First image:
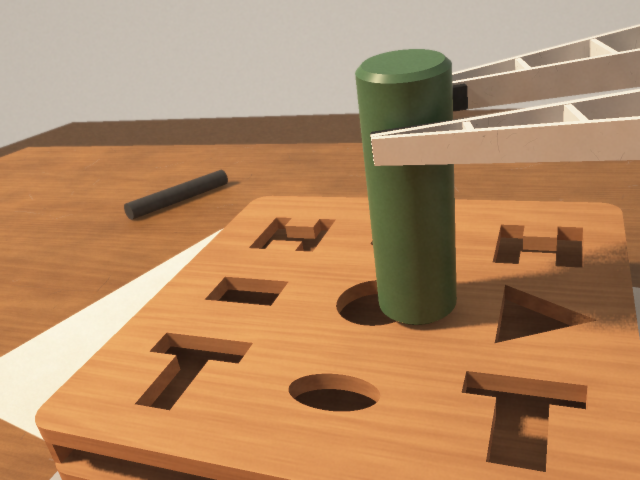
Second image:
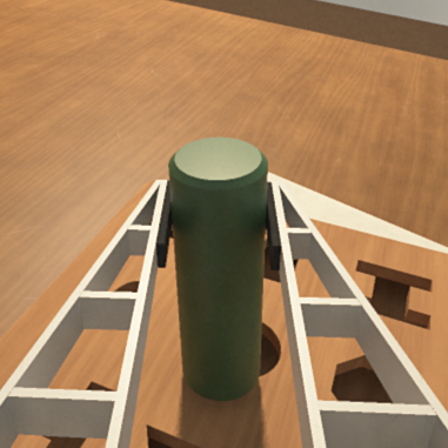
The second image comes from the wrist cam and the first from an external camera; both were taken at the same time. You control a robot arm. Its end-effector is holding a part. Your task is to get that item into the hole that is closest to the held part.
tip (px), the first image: (417, 303)
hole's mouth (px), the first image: (376, 301)
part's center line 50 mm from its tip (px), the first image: (410, 188)
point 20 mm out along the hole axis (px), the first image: (371, 258)
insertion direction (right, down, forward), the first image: [0.14, 0.88, 0.45]
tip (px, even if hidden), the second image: (221, 370)
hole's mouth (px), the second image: (240, 344)
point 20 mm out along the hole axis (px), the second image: (245, 309)
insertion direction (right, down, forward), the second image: [-0.02, 0.86, 0.51]
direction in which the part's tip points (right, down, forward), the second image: [0.05, 0.86, 0.51]
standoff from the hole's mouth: 2.5 mm
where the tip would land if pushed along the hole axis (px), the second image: (220, 374)
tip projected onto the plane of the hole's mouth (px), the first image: (418, 308)

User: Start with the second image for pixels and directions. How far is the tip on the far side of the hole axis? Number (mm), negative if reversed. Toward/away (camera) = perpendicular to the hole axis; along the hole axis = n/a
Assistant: -16.2

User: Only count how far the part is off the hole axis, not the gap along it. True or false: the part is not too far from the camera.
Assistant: True

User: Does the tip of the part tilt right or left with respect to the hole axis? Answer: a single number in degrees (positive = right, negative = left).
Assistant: 4

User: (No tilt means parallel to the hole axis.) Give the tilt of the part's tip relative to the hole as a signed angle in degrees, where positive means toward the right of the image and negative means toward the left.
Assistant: +4°
